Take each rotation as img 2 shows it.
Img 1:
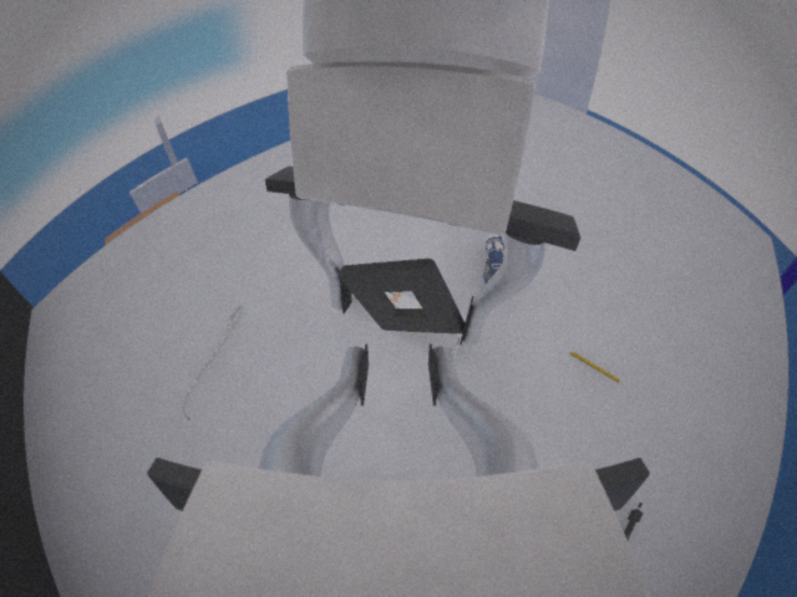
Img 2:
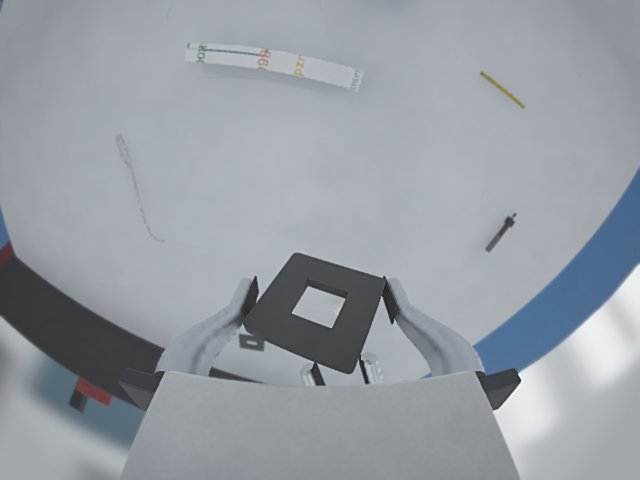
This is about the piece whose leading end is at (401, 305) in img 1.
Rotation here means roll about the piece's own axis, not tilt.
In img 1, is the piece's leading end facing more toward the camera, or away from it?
toward
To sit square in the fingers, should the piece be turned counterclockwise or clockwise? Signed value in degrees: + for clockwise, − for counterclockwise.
-24
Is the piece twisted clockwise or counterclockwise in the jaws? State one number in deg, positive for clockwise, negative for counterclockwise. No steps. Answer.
24
